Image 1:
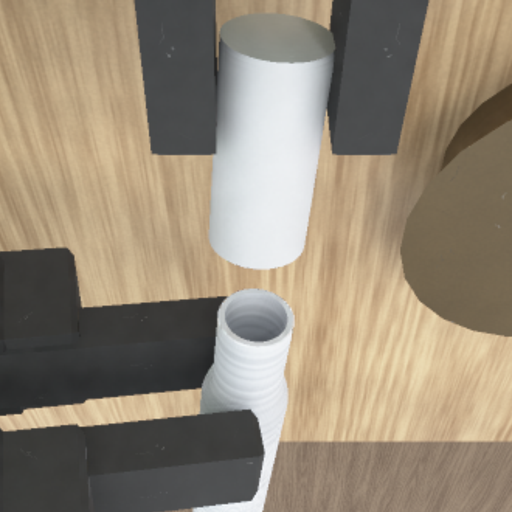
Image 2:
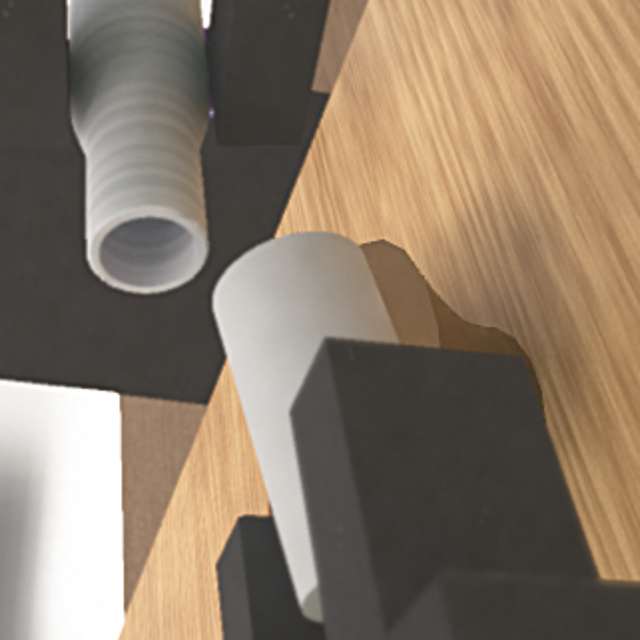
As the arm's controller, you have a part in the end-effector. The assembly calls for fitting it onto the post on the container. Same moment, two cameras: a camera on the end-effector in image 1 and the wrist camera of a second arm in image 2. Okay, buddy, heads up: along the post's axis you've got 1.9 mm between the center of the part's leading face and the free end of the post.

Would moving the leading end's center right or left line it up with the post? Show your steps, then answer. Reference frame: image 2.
Leading end at (288, 285), post at (147, 253)
Gap along the axis ≈ 1.9 mm
Pushed straight on, it lands at (286, 269)
Its miss has a component of 136.1 px right
Scale that way ≈ 11.13 px/mm
Offset = 136.1 / 11.13 = 12.2 mm
Final answer: left
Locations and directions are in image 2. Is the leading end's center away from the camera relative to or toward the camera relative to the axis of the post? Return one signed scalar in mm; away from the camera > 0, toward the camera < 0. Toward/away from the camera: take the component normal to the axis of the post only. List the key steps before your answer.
Image 2: leading end at (288, 285), post at (147, 253)
Image 1: leading end at (256, 240), post at (256, 316)
Let g be the gap along the axis, d the offset away from image 2's camera, and s the offset to the right in image 2
s ≈ 12.2 mm
In image 2 it looks 3.5 mm out along the axis: 0.72 g + 0.69 d - 0.06 s = 3.5
In image 1 it looks -1.6 mm across the axis (right is positive): 0.9 d - 0.44 s = -1.6
Solving: g = 1.9 mm, d = 4.2 mm
Final answer: 4.2
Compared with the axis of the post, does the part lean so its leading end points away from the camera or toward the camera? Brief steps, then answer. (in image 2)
Leading end at (288, 285)
10 mm back along its center line: (319, 373)
If it were straight, that would be at (301, 373)
The difference has a component of 3.5 px away from the camera
At about 7.01 px/mm, that's 3.5 / 7.01 = 0.5 mm
Its tail end leans asin(0.5 / 10) = 3° that way, so its leading end points toward the camera
Final answer: toward
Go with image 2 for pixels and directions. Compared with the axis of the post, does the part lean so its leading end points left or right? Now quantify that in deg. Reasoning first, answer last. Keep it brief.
Leading end at (288, 285)
10 mm back along its center line: (319, 373)
If it were straight, that would be at (301, 373)
The difference has a component of 18.1 px right
At about 11.86 px/mm, that's 18.1 / 11.86 = 1.5 mm
Its tail end leans asin(1.5 / 10) = 9° that way, so its leading end points left
Final answer: 9° left
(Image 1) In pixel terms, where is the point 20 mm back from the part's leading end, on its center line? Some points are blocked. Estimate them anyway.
(270, 114)
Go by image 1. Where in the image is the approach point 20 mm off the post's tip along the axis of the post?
(271, 211)
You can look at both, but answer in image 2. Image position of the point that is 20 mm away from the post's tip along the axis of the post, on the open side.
(157, 440)
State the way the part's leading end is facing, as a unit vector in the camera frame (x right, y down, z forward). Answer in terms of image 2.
[-0.19, -0.85, 0.49]
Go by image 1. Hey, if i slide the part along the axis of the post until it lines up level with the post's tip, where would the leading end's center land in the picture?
(255, 249)
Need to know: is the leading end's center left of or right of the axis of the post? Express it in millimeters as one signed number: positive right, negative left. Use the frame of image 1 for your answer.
-1.5
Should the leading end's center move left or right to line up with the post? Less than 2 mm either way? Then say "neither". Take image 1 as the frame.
neither
